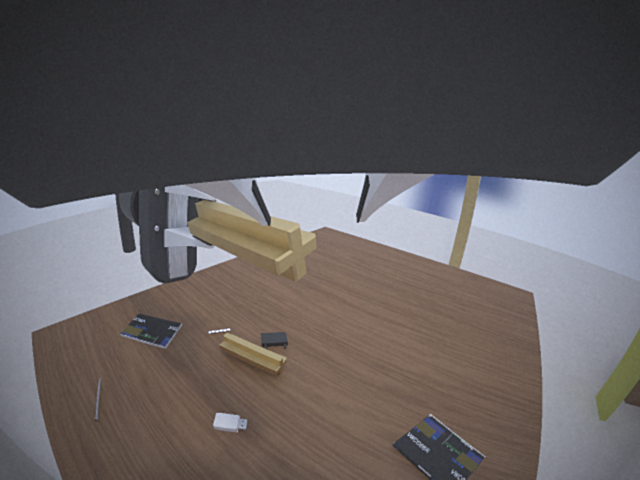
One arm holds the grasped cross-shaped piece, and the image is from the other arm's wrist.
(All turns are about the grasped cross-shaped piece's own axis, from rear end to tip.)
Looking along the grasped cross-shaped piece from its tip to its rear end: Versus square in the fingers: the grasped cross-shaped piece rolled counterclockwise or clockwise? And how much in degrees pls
19° counterclockwise
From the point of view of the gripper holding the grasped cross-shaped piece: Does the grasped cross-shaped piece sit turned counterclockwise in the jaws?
no
